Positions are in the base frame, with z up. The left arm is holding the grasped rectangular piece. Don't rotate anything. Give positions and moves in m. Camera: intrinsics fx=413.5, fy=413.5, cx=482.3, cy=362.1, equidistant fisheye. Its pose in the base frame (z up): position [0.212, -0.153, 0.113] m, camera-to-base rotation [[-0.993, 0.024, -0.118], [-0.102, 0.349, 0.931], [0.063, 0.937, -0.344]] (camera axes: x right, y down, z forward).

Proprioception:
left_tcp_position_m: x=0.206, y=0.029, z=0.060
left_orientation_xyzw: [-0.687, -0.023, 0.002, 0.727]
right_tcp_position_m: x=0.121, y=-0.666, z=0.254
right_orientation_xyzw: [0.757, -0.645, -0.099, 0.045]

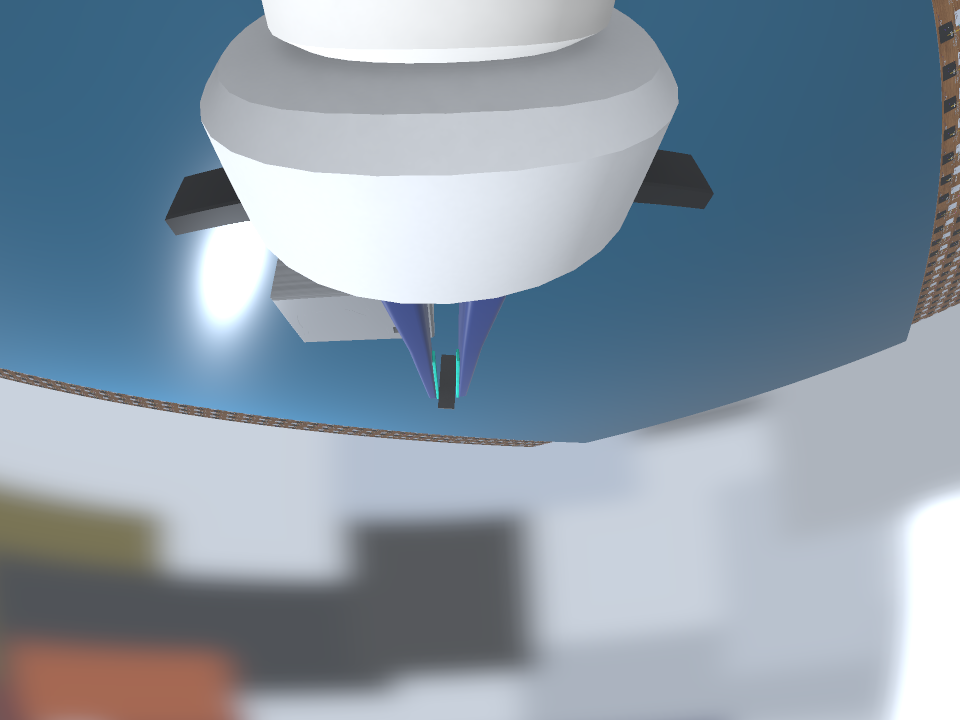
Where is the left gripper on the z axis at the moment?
0.060 m
